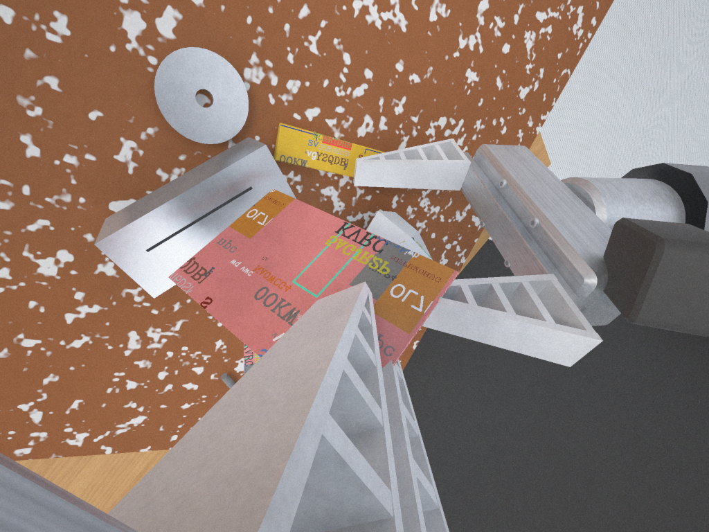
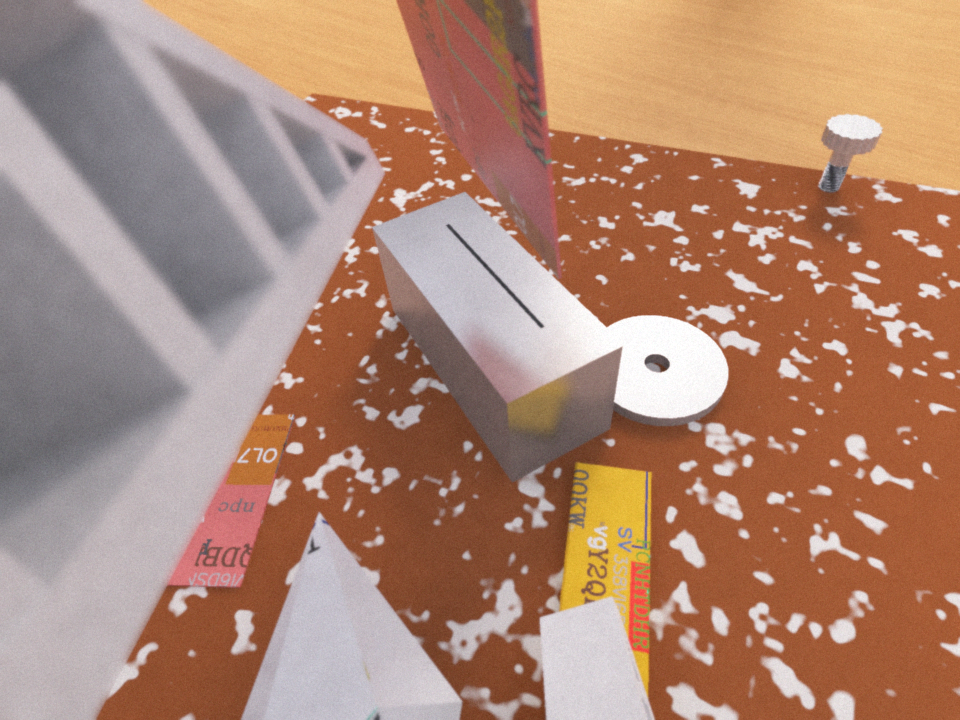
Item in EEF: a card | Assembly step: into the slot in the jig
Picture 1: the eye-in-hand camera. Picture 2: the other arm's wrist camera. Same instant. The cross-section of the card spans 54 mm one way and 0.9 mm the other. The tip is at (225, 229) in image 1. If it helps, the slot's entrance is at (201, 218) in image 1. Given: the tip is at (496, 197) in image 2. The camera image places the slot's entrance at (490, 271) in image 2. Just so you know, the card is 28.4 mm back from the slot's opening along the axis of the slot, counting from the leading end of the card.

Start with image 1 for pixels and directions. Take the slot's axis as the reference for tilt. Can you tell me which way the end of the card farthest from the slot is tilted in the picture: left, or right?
Right
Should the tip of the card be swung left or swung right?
It should be swung right.
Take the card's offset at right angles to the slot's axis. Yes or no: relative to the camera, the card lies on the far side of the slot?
No
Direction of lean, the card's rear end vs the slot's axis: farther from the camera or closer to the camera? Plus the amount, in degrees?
12° farther
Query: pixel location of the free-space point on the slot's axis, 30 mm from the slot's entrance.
(209, 240)
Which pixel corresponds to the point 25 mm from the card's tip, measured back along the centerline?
(265, 254)
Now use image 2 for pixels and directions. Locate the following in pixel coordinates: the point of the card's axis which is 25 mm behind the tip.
(479, 128)
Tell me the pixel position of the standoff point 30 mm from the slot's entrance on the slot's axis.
(483, 178)
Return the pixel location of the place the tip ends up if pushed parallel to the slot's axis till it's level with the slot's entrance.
(502, 285)
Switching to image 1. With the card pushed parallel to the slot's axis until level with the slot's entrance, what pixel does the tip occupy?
(215, 210)
